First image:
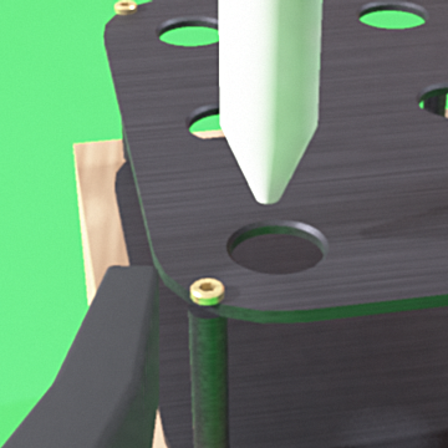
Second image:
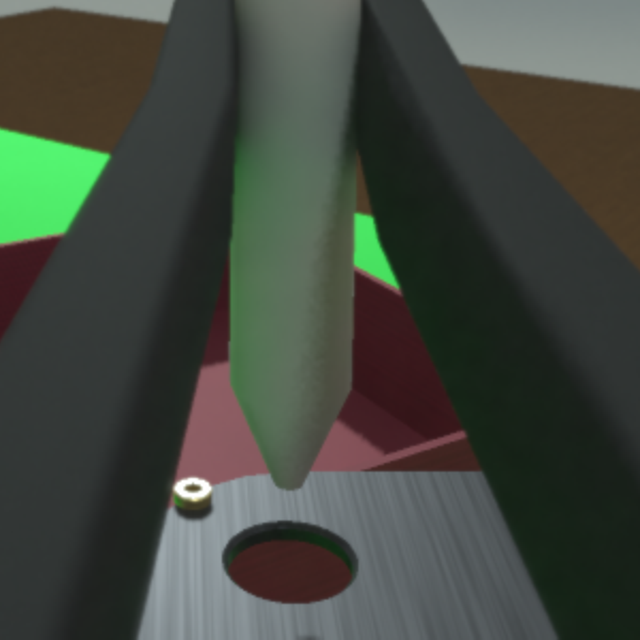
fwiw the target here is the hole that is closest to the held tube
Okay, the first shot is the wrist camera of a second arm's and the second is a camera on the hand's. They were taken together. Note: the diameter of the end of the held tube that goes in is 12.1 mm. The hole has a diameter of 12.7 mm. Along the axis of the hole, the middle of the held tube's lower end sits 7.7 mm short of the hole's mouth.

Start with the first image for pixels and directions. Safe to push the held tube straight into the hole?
No. Shift the held tube 1.3 mm to the right. Then slide it straight in.
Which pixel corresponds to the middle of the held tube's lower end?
[268, 197]
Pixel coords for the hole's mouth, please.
[277, 246]
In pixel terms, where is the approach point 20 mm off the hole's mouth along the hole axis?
[278, 111]
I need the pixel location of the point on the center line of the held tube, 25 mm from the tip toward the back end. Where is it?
[270, 15]
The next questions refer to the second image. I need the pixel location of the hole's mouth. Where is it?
[290, 560]
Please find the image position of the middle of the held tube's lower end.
[288, 482]
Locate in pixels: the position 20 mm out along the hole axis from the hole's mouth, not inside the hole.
[292, 374]
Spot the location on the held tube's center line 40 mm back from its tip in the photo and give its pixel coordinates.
[294, 97]
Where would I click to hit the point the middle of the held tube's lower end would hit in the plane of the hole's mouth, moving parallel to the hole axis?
[287, 552]
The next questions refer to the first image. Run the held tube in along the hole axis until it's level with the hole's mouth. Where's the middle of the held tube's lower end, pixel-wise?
[267, 247]
